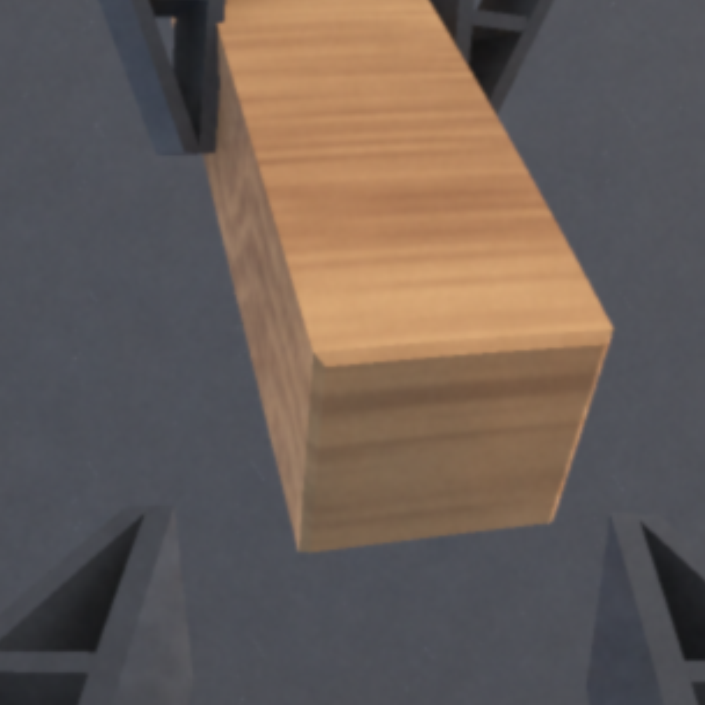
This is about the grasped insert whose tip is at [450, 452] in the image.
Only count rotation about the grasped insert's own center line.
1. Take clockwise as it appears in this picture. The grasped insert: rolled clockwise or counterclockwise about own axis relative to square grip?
counterclockwise
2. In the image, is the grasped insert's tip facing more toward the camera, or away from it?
toward
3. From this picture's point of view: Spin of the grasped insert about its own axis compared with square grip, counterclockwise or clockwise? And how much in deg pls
9 degrees counterclockwise
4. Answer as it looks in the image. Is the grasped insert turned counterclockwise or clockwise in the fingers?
counterclockwise
